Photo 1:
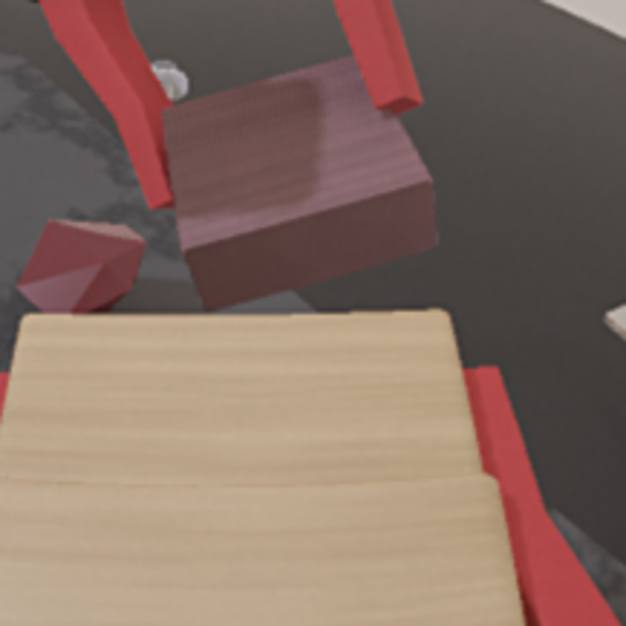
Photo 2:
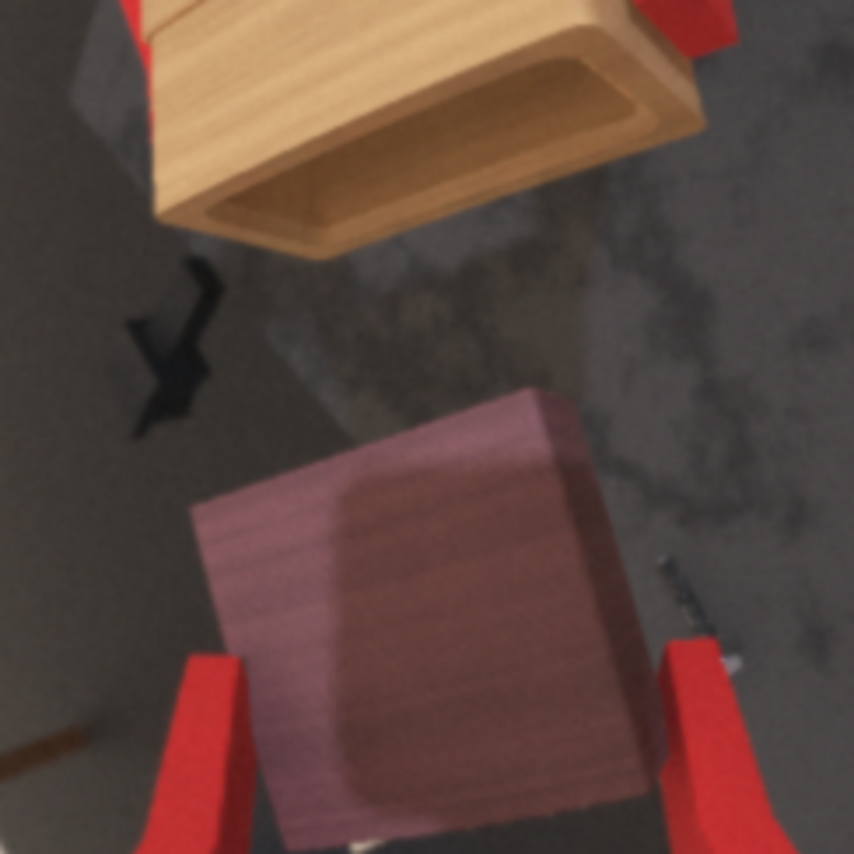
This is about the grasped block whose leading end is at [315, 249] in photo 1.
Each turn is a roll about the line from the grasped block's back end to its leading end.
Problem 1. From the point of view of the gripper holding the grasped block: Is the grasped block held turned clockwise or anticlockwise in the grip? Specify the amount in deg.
22° anticlockwise

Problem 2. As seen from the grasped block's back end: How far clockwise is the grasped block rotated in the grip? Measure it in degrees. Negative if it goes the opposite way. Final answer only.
-22
